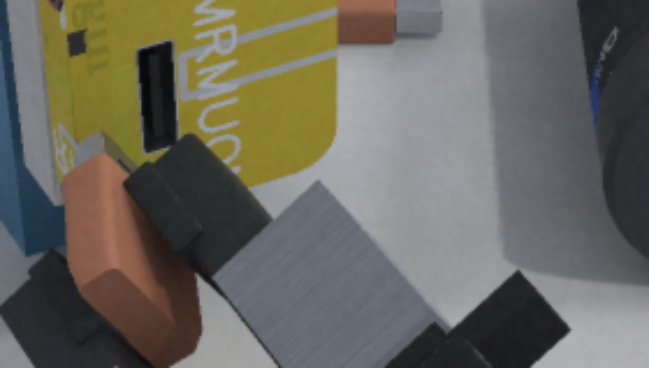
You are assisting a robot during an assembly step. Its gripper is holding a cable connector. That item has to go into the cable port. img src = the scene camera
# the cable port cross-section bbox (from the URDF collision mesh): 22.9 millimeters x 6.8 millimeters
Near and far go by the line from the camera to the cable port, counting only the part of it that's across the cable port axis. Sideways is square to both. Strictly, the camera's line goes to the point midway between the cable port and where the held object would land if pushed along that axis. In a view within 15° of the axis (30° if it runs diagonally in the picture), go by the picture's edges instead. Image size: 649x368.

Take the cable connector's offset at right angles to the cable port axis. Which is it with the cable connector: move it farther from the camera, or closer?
Move it closer to the camera, 3 mm.

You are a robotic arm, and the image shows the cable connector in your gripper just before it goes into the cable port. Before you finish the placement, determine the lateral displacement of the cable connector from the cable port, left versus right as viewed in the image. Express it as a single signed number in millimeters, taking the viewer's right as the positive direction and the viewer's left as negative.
-13 mm

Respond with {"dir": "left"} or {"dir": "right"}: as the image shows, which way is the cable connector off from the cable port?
{"dir": "left"}

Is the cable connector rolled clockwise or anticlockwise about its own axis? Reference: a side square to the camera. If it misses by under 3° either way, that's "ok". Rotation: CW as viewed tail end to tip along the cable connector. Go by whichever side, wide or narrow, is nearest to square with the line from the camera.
anticlockwise

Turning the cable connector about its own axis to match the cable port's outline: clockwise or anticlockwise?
clockwise

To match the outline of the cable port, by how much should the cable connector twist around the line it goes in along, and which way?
Clockwise, 33.3°.

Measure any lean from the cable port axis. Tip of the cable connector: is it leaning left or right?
Right.
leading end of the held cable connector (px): (125, 176)
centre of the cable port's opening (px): (158, 98)
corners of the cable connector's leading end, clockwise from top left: (73, 145), (102, 127), (175, 205), (148, 222)
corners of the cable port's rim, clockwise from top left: (137, 50), (171, 40), (177, 144), (144, 154)
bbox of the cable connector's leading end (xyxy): [73, 127, 175, 222]
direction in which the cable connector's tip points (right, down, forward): [-0.13, -0.69, 0.71]
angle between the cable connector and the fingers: 21.1°
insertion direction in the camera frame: [-0.48, -0.61, 0.64]
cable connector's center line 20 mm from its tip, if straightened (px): (172, 236)
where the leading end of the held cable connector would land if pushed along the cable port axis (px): (108, 153)
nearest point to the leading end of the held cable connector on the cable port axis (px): (176, 120)
